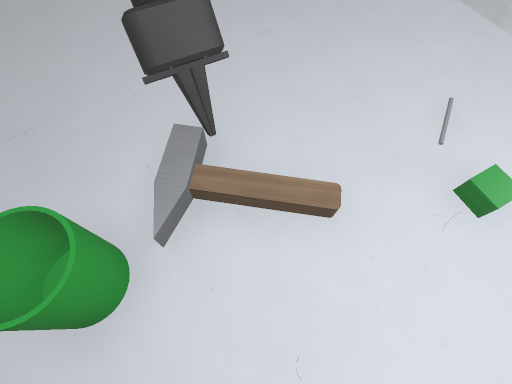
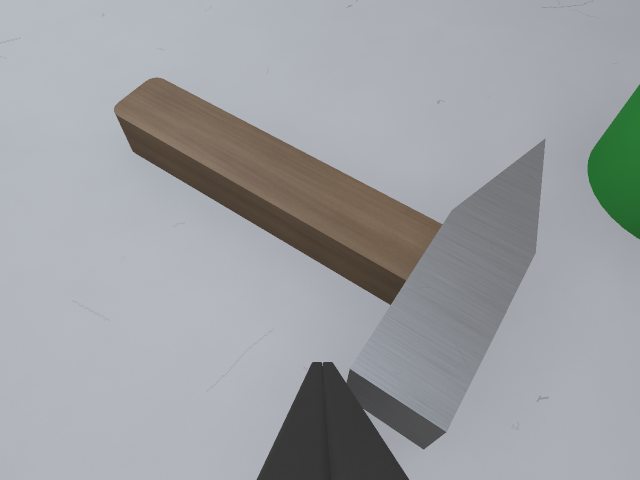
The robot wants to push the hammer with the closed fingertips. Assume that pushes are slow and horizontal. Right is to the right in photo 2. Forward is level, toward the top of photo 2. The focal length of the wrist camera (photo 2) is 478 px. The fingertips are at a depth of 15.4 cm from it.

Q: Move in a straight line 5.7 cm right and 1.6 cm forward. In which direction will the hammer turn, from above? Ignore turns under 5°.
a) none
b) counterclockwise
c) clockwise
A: b

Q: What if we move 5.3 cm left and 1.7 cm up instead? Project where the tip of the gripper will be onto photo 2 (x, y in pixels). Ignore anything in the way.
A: (140, 368)

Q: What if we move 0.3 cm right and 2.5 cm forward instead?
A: (331, 312)

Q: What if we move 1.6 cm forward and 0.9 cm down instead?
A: (321, 347)
